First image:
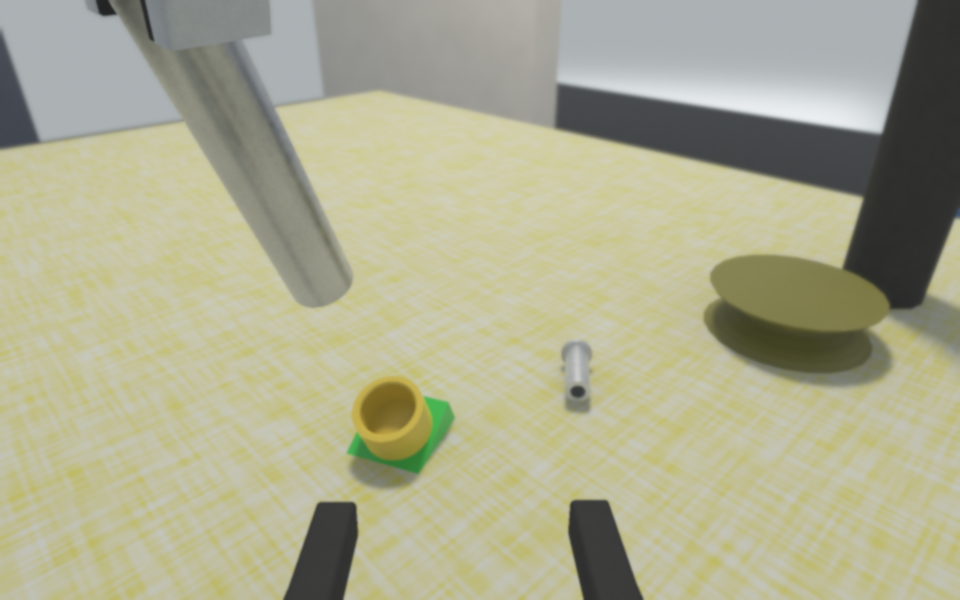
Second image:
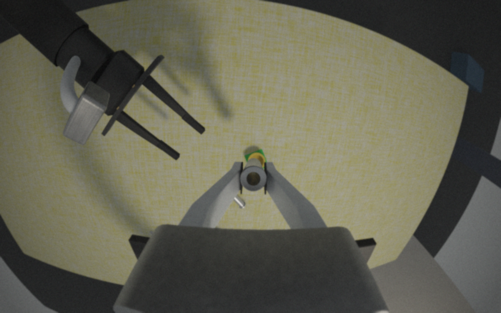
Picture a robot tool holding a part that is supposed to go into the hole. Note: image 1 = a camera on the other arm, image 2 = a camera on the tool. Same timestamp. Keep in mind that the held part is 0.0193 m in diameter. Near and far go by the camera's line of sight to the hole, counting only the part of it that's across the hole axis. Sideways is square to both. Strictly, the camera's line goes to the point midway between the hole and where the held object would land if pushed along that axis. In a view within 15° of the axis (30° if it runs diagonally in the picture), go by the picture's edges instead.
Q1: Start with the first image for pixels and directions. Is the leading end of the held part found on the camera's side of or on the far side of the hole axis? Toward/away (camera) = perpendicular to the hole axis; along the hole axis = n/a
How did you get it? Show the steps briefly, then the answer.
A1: Tip at (322, 282), hole at (387, 407)
Gap along the axis ≈ 85.3 mm
Pushed straight in, it lands at (394, 415)
Its miss has a component of 10.4 px towards the camera
Scale that way ≈ 2.05 px/mm
Offset = 10.4 / 2.05 = 5.1 mm
Answer: camera's side

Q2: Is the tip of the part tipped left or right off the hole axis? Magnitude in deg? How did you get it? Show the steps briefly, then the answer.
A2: Tip at (322, 282)
50 mm back along its center line: (249, 148)
If it were straight, that would be at (249, 148)
The difference has a component of 0.0 px right
At about 4.29 px/mm, that's 0.0 / 4.29 = 0.0 mm
Its tail end leans asin(0.0 / 50) = 0° that way
Answer: 0°

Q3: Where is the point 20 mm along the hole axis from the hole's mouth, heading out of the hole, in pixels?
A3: (373, 383)

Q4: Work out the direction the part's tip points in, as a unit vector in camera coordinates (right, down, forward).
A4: [0.15, 0.62, 0.77]

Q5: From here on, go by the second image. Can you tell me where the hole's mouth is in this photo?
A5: (256, 161)

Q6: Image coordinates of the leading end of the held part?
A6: (253, 165)

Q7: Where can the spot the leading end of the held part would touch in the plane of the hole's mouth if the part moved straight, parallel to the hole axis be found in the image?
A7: (253, 161)

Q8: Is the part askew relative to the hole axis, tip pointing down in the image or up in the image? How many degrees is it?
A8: 0°

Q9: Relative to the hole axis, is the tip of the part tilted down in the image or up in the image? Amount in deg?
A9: 0°
